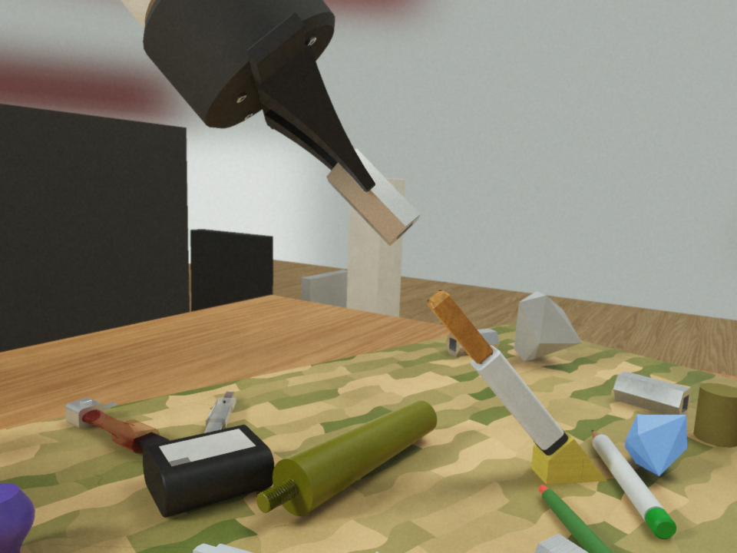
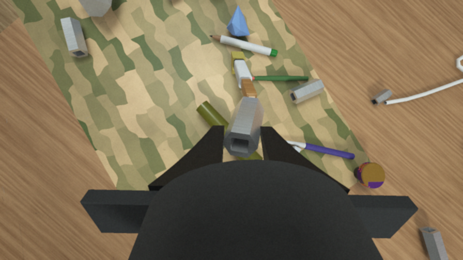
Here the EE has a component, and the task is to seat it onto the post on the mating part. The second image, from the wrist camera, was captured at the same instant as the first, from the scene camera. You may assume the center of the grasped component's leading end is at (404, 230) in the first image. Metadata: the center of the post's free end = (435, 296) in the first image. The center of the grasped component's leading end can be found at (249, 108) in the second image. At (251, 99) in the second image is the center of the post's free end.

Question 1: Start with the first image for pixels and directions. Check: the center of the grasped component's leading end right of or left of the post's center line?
right

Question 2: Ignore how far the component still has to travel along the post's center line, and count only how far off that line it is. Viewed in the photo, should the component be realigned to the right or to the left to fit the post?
Left

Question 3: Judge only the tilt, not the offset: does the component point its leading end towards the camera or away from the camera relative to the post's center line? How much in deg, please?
17° towards

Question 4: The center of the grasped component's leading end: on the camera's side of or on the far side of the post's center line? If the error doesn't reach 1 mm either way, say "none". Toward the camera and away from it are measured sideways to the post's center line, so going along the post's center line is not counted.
far side

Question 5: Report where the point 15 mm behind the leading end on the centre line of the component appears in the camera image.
(381, 206)

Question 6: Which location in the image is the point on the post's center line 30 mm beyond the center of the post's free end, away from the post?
(393, 244)

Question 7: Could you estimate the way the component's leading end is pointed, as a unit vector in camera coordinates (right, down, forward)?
[0.69, 0.72, -0.07]

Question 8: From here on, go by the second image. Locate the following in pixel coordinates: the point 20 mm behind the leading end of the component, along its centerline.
(245, 124)

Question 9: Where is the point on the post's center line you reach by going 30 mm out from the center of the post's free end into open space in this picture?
(258, 118)

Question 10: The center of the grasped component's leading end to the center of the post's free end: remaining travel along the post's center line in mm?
29.6 mm

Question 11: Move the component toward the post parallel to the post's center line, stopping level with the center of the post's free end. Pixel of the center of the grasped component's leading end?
(244, 90)

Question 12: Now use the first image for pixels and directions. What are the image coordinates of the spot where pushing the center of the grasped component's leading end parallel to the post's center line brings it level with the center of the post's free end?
(445, 281)
